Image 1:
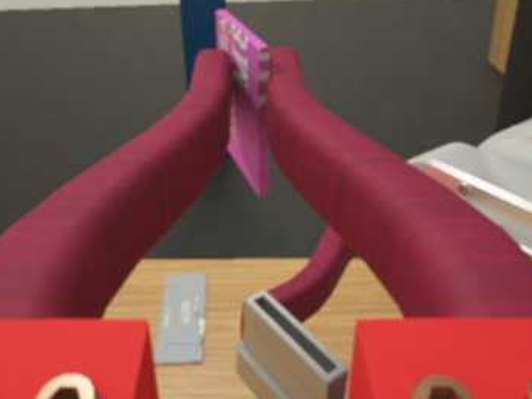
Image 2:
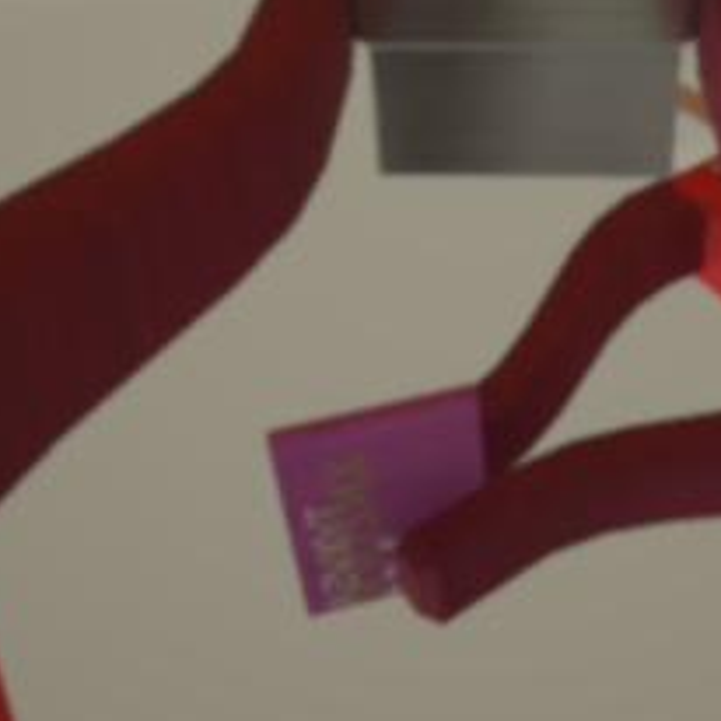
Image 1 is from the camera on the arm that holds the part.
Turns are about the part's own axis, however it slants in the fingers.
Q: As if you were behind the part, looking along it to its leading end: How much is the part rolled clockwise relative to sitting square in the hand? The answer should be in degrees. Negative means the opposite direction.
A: -20.4
